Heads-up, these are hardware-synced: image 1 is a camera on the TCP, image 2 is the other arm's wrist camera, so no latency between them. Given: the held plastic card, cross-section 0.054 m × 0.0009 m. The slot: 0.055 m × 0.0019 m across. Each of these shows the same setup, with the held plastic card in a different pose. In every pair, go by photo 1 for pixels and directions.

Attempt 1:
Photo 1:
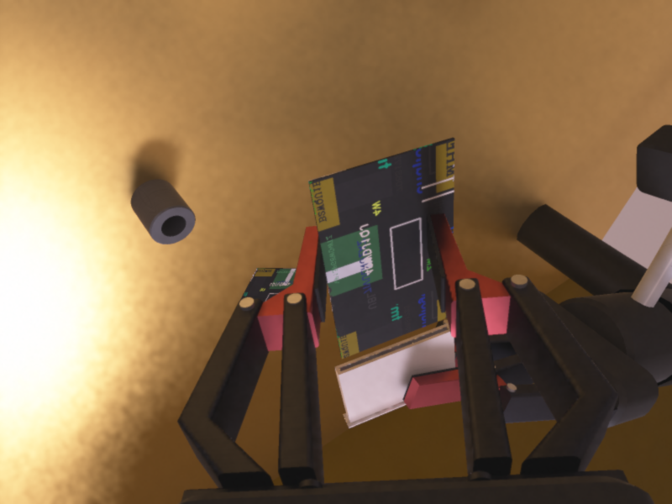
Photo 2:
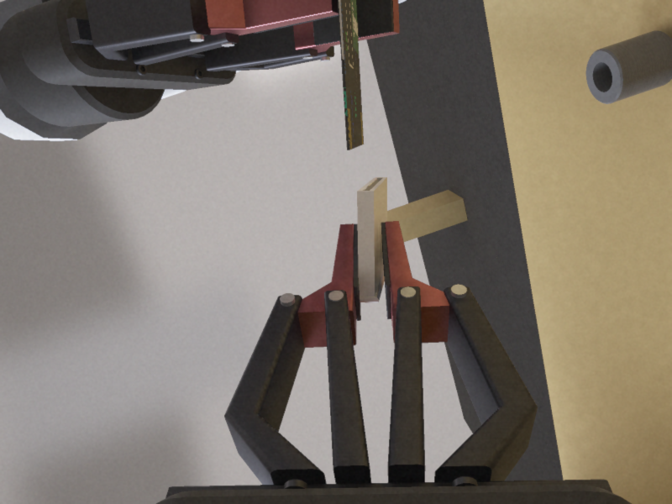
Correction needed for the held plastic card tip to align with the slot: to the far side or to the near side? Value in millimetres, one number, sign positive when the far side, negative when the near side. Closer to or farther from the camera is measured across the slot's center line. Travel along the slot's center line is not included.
+6.1
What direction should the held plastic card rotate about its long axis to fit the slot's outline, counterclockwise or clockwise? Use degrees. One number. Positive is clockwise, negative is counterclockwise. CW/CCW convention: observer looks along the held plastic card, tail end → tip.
+2
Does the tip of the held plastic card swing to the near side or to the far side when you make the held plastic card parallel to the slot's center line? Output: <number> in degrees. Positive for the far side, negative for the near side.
-2
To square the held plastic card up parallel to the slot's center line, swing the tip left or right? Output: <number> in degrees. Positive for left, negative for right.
-2
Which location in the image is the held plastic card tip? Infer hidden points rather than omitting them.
(398, 336)

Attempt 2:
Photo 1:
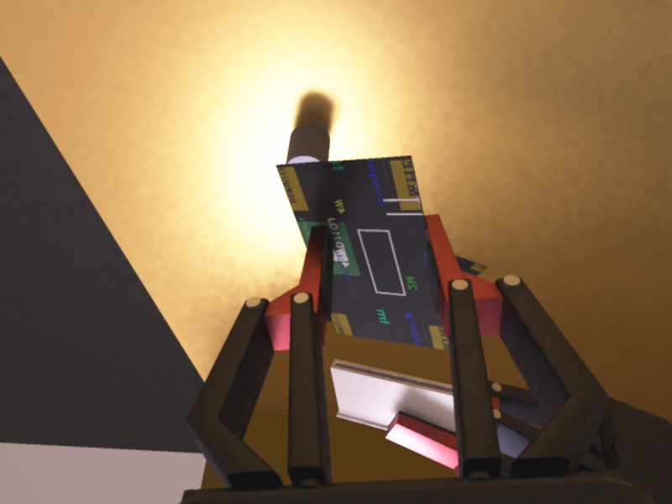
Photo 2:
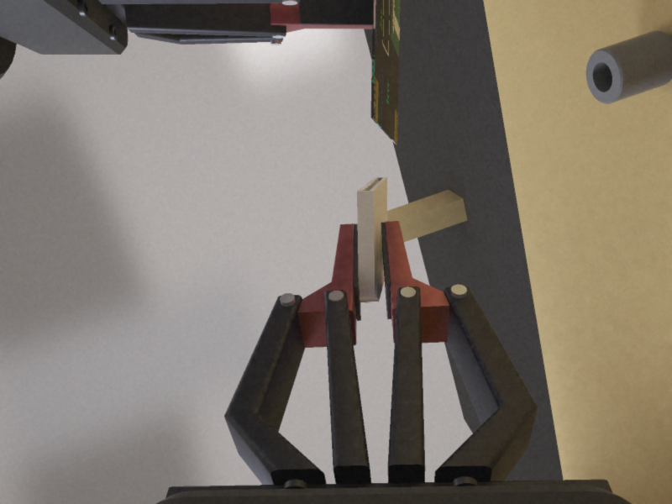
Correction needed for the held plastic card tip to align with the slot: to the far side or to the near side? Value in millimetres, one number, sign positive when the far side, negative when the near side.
-4.3
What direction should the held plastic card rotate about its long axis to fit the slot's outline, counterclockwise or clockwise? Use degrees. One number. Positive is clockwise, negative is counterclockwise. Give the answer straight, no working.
-5
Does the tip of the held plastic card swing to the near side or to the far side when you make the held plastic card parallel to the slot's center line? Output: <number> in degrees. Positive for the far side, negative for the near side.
+4
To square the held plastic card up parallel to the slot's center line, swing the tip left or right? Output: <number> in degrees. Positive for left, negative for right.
+8
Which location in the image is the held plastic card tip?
(391, 341)

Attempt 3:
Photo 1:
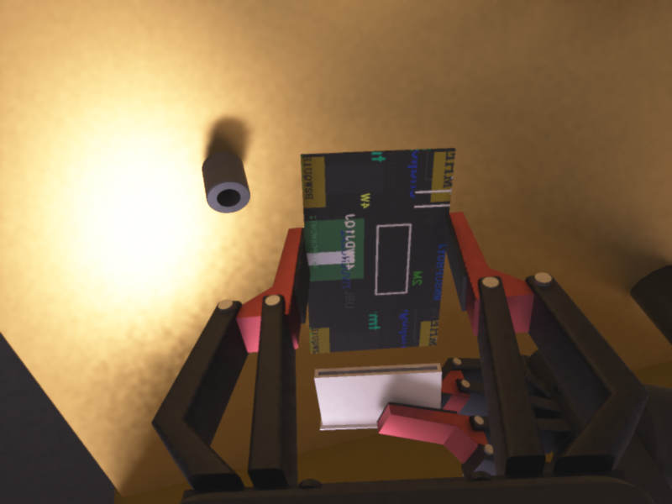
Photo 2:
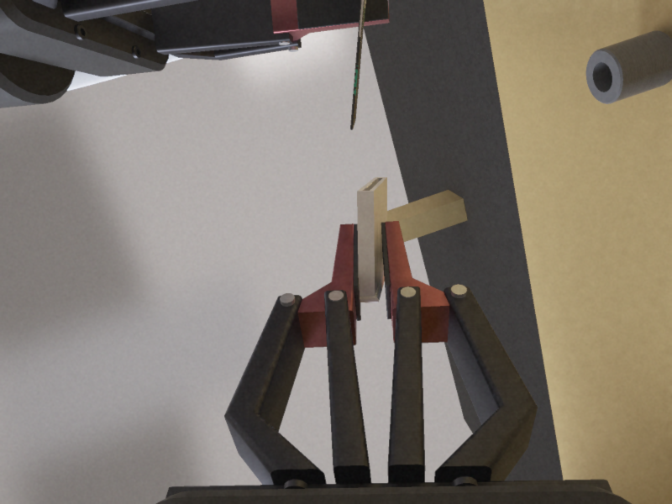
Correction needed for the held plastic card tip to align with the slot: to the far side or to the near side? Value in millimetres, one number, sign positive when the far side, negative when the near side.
+7.6
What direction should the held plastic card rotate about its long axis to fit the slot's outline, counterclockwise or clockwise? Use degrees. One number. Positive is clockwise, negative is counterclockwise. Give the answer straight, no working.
+7
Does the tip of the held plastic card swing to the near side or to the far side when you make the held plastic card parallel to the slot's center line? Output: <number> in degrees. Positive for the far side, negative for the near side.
+7
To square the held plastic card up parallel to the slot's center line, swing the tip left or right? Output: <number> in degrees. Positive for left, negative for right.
-5
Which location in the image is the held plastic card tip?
(373, 349)
